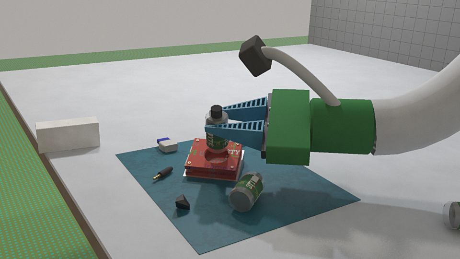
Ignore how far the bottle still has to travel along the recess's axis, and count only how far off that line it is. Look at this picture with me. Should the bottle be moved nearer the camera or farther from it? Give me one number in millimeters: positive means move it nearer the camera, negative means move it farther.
+5.7 mm
